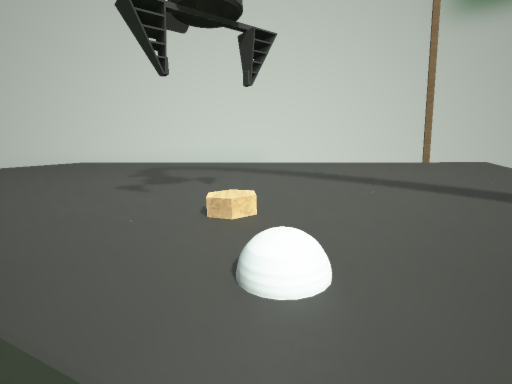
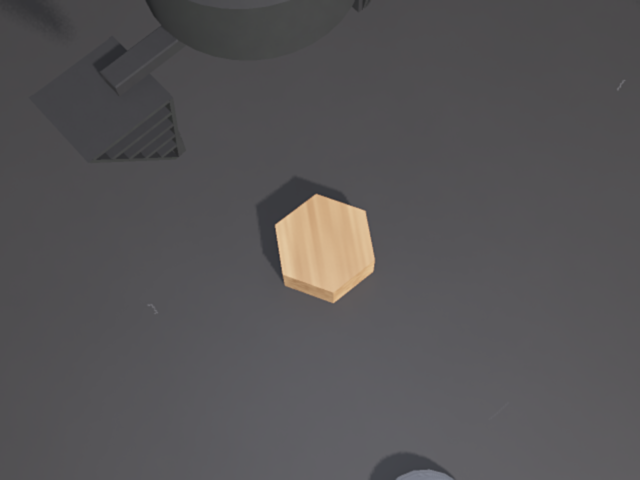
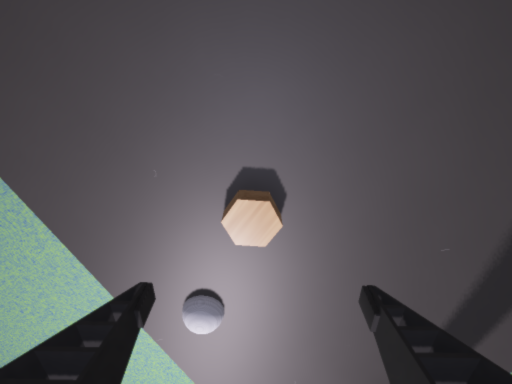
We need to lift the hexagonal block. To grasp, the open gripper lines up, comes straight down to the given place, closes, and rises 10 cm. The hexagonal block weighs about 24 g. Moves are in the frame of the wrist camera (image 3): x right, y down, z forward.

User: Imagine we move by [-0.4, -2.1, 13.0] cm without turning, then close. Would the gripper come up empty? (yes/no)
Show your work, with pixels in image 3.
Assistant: Open fingertips: [201, 218] and [302, 219]
Their height above the table: 1.1 cm
Way in: clear.
The fingers overlap it by 0.9 cm from their tips.
Width at the pads: 5.5 cm
Once gripped, the pads press on it head-on.
Weight: about 24 g
Center of mass: [252, 218], 0.1 cm horizontally from the middle of where it's gripped
The pads can hold that.
Answer: no

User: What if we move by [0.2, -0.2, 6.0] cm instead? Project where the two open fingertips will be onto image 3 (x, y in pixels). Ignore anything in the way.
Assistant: [189, 255] and [328, 257]

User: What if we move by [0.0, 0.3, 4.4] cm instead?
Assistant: [180, 269] and [332, 271]

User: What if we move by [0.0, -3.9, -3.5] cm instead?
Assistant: [115, 211] and [400, 214]

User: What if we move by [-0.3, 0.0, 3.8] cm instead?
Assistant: [172, 267] and [329, 269]

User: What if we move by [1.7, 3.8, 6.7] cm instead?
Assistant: [213, 309] and [347, 311]

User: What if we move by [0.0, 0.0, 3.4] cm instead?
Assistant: [176, 269] and [337, 271]

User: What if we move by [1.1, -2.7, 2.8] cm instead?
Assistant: [193, 223] and [360, 225]
